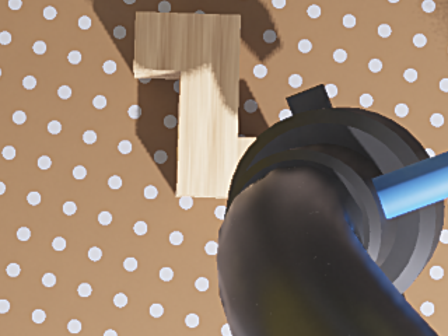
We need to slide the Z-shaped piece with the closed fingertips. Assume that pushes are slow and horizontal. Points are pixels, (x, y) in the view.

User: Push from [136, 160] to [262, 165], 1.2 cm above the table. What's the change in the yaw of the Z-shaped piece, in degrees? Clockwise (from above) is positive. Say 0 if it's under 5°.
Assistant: -45
